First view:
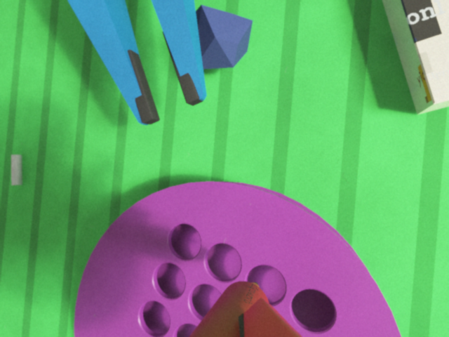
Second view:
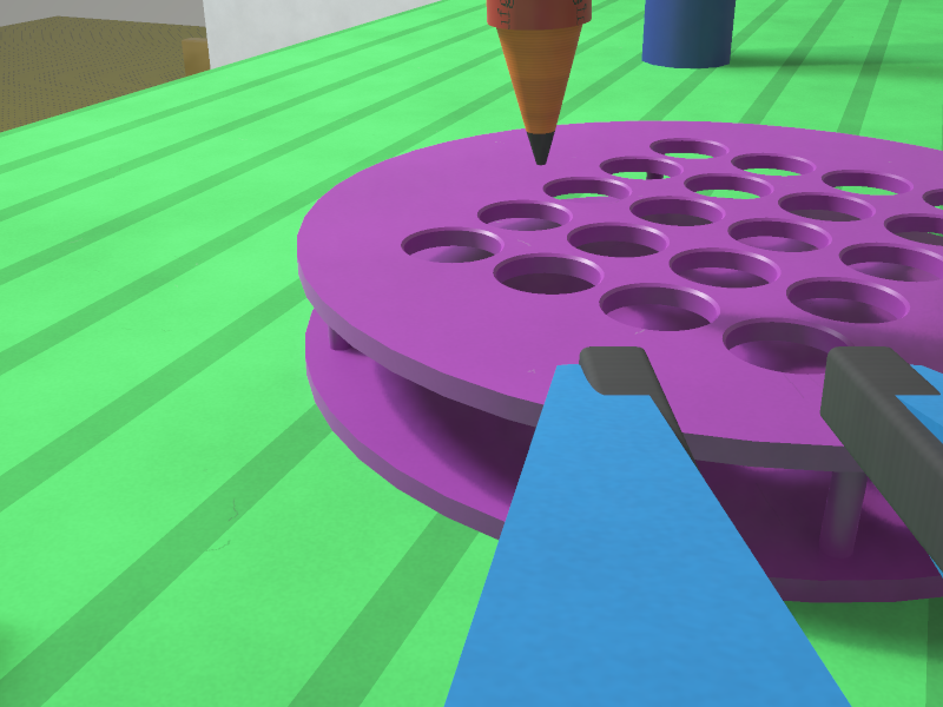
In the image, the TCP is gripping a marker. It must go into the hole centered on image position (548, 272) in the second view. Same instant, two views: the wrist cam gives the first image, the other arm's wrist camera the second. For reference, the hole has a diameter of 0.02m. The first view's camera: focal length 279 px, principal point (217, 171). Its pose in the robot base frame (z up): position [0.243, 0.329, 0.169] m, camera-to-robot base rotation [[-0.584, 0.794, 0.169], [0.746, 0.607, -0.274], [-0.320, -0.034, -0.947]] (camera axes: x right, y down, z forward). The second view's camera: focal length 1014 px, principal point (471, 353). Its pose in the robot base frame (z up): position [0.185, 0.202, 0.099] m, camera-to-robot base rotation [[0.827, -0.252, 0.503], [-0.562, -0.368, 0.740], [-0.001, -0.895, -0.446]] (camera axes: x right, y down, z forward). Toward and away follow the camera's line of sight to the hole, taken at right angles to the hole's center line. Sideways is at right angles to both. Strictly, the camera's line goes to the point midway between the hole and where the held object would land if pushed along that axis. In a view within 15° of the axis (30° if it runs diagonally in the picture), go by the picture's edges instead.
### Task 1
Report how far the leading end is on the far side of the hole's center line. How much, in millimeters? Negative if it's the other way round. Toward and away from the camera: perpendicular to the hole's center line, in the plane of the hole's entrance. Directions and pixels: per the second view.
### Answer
-9
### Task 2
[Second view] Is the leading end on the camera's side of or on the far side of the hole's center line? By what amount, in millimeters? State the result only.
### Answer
9 mm to the camera's side
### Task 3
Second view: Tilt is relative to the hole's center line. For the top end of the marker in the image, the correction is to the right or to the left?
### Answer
right
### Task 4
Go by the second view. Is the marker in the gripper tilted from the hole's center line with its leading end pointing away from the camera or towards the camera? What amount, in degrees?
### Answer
1 degree away
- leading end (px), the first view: (255, 284)
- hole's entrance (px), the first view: (265, 285)
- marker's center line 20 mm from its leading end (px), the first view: (246, 302)
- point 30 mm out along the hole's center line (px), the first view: (252, 312)
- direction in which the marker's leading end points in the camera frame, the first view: [0.29, 0.07, 0.96]
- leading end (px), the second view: (541, 163)
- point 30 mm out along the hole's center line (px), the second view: (553, 115)
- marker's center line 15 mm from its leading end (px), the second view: (539, 76)
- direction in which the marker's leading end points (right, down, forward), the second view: [0.05, 0.88, 0.46]
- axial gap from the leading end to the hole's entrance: 24 mm
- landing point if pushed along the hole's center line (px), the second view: (537, 289)
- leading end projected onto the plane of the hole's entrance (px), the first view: (264, 267)
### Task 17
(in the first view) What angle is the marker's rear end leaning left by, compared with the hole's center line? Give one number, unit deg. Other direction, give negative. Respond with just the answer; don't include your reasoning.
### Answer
-1
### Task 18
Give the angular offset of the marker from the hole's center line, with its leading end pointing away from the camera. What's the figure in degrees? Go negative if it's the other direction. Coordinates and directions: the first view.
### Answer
3
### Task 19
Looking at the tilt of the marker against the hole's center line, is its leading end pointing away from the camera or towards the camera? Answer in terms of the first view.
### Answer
away
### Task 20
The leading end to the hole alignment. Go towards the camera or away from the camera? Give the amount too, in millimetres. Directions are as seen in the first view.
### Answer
8 mm away
